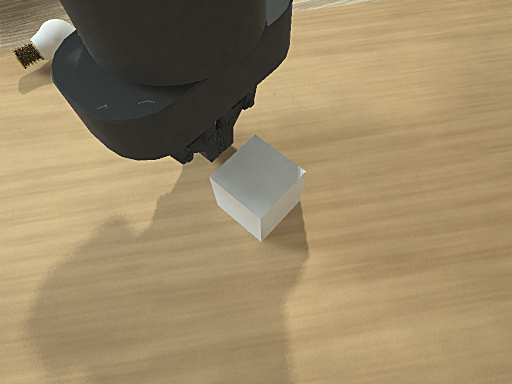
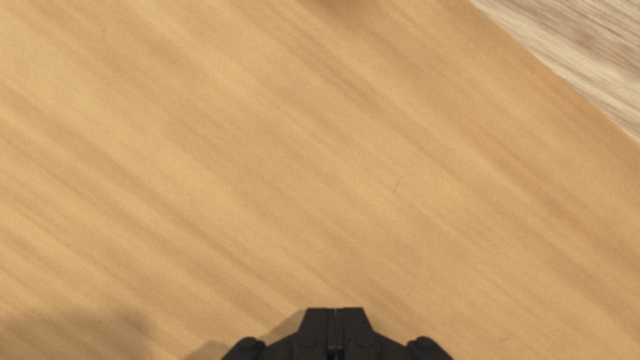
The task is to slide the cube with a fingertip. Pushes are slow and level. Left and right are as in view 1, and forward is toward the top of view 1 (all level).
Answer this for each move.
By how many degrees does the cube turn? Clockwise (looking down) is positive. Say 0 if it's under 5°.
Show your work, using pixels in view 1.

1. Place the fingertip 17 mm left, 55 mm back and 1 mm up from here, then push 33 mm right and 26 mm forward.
Center of mass: [258, 189]
Path: [167, 231] to [232, 184]
Looking along the push, its line passes 15 mm left of the center of mass.
Pushing on the left turns it clockwise.
Answer: 69
